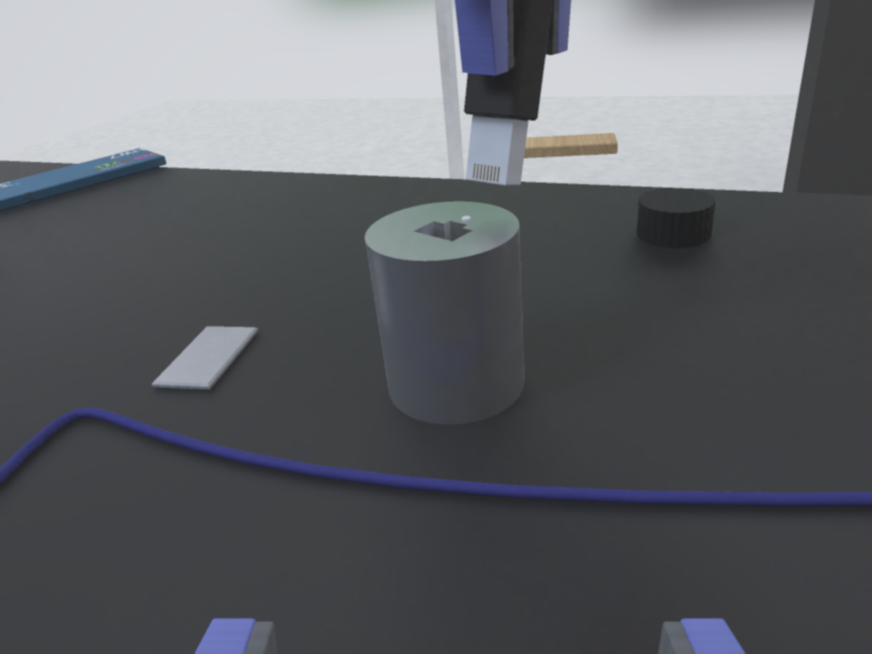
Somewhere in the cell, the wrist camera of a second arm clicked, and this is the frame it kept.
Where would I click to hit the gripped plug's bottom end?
(492, 182)
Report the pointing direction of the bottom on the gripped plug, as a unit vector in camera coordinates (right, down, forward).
[-0.09, 0.95, 0.28]
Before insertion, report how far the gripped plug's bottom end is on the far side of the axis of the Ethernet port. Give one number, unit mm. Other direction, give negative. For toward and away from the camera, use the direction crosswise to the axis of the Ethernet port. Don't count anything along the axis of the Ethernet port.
10.0
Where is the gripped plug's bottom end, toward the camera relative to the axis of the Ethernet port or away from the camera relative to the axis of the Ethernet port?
Away
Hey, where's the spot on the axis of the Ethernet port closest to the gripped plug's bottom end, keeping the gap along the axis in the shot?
(439, 200)
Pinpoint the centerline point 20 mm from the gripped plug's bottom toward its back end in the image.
(502, 95)
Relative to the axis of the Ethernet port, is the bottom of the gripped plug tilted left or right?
Left
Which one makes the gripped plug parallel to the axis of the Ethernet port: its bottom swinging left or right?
Right
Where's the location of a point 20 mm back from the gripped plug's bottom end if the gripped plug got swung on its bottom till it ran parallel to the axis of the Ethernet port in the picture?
(488, 96)
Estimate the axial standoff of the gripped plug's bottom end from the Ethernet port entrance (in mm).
7.5
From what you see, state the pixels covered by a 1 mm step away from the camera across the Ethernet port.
1.6
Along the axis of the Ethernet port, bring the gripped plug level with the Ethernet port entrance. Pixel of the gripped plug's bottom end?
(494, 211)
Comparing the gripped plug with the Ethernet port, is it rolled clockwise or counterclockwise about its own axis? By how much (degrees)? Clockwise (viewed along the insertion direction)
2.8° counterclockwise
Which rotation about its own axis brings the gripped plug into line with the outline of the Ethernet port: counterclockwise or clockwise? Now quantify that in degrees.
2.8° clockwise
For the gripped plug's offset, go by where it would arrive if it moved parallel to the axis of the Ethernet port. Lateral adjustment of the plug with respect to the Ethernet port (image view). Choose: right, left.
Left
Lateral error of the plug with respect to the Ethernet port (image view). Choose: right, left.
Right
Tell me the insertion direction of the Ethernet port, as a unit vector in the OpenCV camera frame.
[0.09, 0.86, 0.50]
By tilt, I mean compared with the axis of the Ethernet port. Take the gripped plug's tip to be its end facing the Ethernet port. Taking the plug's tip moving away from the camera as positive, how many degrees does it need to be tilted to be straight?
13.8°
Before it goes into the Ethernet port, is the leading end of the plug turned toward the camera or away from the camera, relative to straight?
toward
